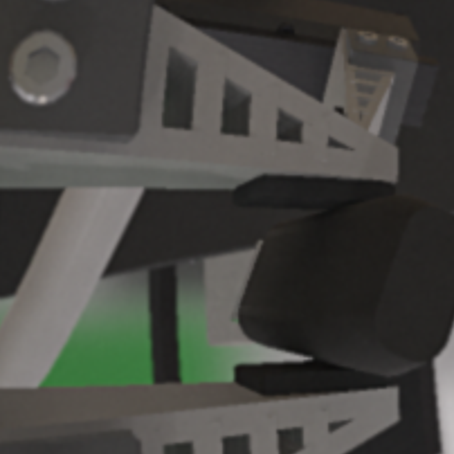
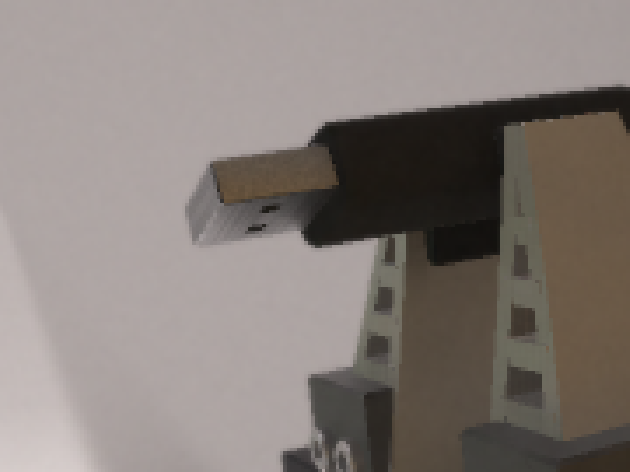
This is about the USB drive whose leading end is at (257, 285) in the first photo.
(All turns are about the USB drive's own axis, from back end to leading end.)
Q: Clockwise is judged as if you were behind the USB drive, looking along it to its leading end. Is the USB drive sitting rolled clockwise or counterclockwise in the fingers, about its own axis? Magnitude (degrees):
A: 22° clockwise
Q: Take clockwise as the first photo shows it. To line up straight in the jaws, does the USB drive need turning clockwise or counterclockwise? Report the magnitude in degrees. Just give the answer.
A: 22° counterclockwise
